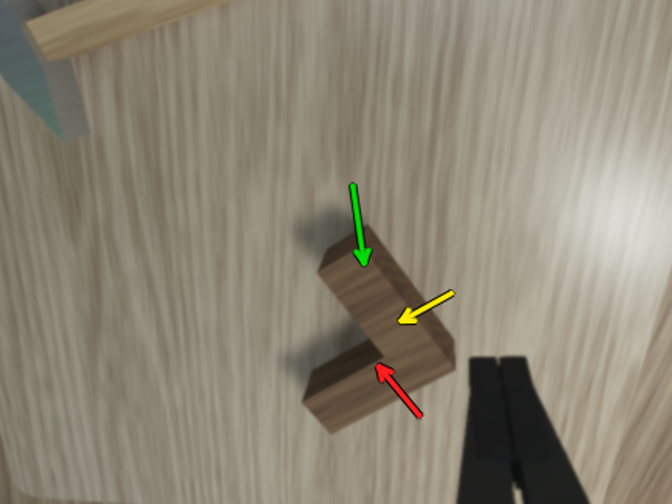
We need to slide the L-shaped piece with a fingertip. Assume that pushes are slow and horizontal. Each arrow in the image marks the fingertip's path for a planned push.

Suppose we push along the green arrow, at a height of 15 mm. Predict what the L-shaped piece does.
It slides along with almost no turn.
